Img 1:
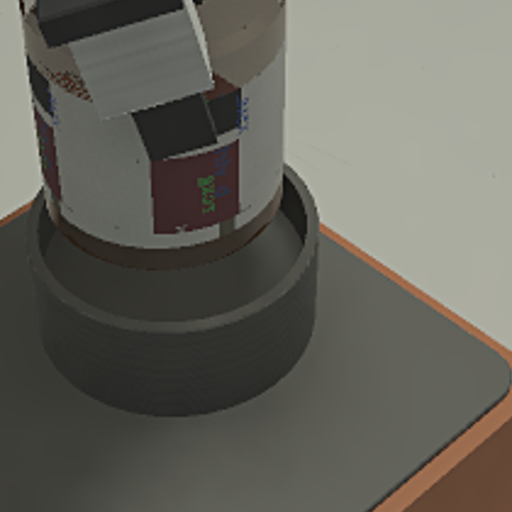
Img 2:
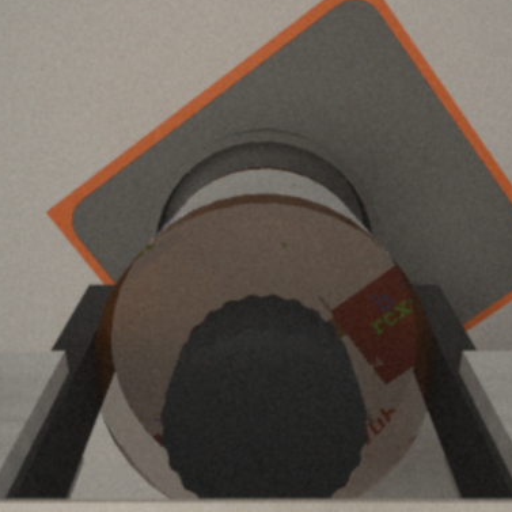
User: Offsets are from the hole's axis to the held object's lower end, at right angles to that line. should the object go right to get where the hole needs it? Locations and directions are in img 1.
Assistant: yes

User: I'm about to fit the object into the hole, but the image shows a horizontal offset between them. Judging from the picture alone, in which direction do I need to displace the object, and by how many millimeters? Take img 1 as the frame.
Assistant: Right, 1.4 mm.
